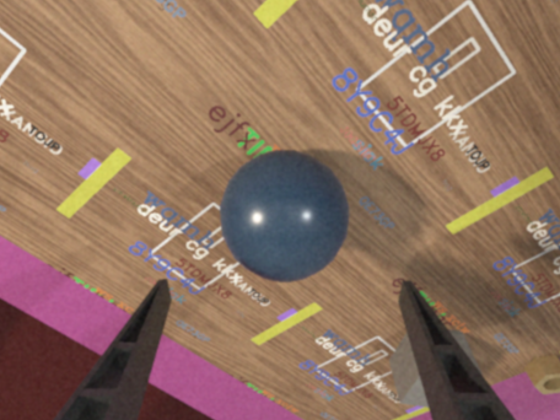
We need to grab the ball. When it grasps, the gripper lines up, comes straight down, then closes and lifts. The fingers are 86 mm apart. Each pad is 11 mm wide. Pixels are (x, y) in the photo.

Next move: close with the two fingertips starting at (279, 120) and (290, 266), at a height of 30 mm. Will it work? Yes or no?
Yes
